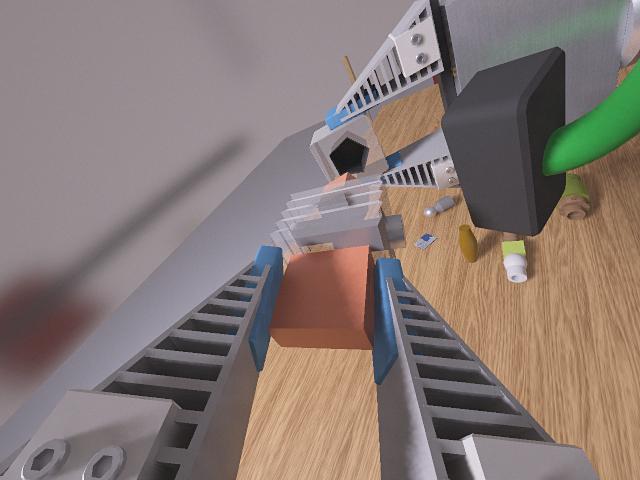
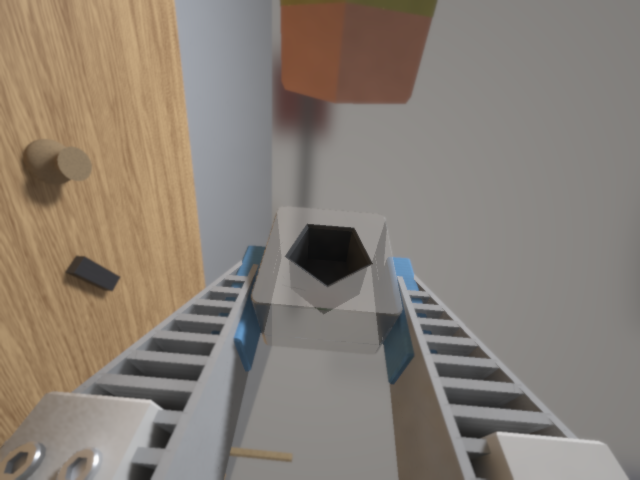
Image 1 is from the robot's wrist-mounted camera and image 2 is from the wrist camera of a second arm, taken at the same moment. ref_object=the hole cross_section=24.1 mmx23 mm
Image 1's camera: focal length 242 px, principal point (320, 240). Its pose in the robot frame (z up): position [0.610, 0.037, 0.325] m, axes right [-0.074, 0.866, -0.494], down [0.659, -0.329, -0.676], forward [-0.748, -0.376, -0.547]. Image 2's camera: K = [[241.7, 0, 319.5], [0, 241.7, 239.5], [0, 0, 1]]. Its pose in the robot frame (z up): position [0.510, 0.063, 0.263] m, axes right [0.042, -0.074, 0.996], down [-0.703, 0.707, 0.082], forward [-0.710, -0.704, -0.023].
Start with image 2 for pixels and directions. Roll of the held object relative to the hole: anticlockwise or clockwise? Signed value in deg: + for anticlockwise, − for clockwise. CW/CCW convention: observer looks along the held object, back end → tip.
-9
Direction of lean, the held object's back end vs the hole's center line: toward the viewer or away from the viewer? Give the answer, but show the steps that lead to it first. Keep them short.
If it were straight, the held object would be seen about 76° from end-on
It's seen about 83° from end-on
Its back end leans 83 - 76 = 7° away from the viewer, so its tip points toward the viewer
=> Away
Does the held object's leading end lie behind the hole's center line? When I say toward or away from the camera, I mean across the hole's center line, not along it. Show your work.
Image 2: tip at (346, 94), hole at (329, 249)
Image 1: tip at (347, 192), hole at (349, 158)
Let g be the gap along the axis, d the offset away from image 2's camera, and s the offset to the right in image 2
s ≈ -0.1 mm
In image 2 it looks 30.3 mm out along the axis: 0.68 g + 0.74 d = 30.3
In image 1 it looks -2.1 mm across the axis (right is positive): -0.93 d - 0.36 s = -2.1
Solving: g = 42.1 mm, d = 2.3 mm
=> Yes
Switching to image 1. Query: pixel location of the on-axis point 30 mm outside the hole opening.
(350, 179)
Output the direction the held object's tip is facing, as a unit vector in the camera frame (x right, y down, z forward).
[0.19, -0.68, 0.71]
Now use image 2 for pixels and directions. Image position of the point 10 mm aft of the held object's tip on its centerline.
(354, 25)
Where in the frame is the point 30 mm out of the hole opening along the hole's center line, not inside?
(339, 158)
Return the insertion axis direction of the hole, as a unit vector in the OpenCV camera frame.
[-0.05, 0.70, 0.71]
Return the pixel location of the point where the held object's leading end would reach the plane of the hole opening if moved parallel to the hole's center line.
(329, 244)
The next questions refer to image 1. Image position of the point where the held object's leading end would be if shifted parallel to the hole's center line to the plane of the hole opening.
(346, 160)
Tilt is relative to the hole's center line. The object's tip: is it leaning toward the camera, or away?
toward
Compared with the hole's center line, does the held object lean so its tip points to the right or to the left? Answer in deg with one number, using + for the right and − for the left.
7
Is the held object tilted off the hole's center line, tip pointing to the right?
Yes
